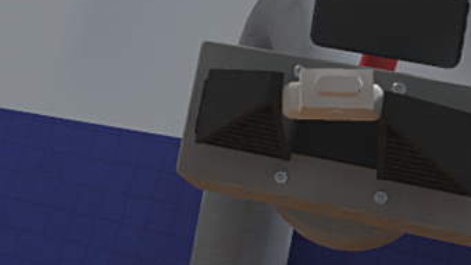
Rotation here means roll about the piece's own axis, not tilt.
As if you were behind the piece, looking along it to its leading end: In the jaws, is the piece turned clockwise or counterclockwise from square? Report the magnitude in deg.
Clockwise, 10°

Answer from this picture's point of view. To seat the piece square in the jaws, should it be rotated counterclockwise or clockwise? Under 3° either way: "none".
Clockwise

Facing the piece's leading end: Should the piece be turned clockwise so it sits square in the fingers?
Yes

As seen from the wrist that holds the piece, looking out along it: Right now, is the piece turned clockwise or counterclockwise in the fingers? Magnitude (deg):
Clockwise, 10°
